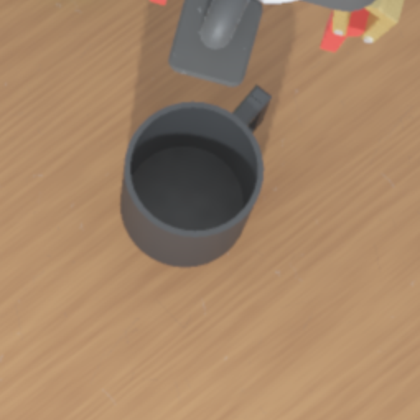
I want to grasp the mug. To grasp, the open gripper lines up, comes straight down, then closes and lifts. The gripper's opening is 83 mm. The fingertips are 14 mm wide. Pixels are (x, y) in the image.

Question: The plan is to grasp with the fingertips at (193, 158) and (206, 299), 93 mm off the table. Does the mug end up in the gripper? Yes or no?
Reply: No
